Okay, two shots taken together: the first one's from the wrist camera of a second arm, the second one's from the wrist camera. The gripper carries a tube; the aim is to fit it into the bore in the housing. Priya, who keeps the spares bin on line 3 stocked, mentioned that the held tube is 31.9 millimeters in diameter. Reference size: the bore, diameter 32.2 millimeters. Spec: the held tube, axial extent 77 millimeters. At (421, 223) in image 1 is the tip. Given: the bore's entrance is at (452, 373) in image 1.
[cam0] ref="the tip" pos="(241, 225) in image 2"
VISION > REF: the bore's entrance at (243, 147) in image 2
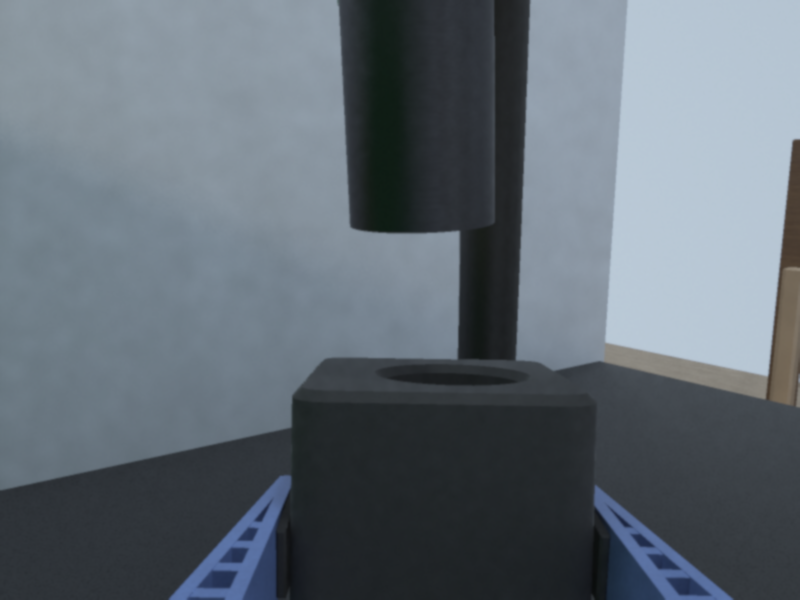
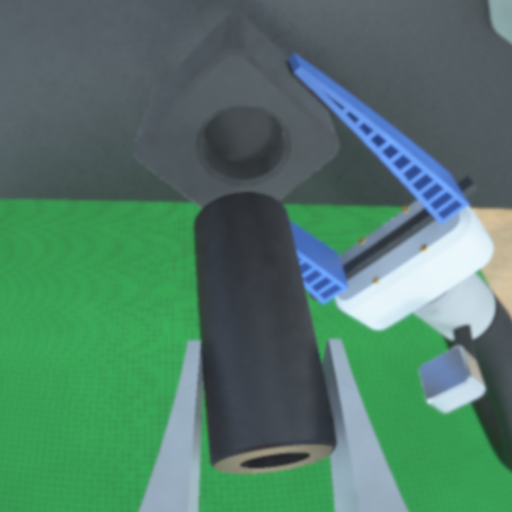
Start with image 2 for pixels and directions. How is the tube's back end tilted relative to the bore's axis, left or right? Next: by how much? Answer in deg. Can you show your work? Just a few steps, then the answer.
Tip at (241, 225)
50 mm back along its center line: (261, 365)
If it were straight, that would be at (242, 350)
The difference has a component of 19.7 px right
At about 3.83 px/mm, that's 19.7 / 3.83 = 5.1 mm
Its back end leans asin(5.1 / 50) = 6° that way, so its tip points left
=> 6 degrees right
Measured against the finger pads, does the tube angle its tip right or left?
Left
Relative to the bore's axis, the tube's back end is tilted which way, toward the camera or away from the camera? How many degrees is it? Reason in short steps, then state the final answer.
Tip at (241, 225)
50 mm back along its center line: (261, 365)
If it were straight, that would be at (242, 350)
The difference has a component of 18.9 px away from the camera
At about 2.13 px/mm, that's 18.9 / 2.13 = 8.9 mm
Its back end leans asin(8.9 / 50) = 10° that way, so its tip points toward the camera
=> 10 degrees away
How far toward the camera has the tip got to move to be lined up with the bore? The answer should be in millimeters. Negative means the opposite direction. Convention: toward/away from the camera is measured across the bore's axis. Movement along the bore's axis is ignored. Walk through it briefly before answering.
Image 2: tip at (241, 225), bore at (243, 147)
Image 1: tip at (421, 223), bore at (452, 373)
Let g be the gap along the axis, d the offset away from image 2's camera, and s the offset to the right in image 2
s ≈ -1.1 mm
In image 2 it looks 25.8 mm out along the axis: 0.5 g + 0.87 d + 0.01 s = 25.8
In image 1 it looks 33.0 mm out along the axis: 0.99 g - 0.1 d - 0.09 s = 33.0
Solving: g = 34.2 mm, d = 10.0 mm
=> 10.0
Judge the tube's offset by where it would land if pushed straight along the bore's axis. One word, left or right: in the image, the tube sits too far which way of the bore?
left
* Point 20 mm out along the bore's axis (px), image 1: (454, 287)
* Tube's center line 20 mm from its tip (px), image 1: (419, 130)
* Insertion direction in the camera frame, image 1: [-0.02, 1.00, 0.04]
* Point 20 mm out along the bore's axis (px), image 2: (244, 176)
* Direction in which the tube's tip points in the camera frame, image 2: [-0.11, -0.73, 0.67]
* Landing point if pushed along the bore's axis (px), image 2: (241, 169)
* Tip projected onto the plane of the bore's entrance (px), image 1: (418, 377)
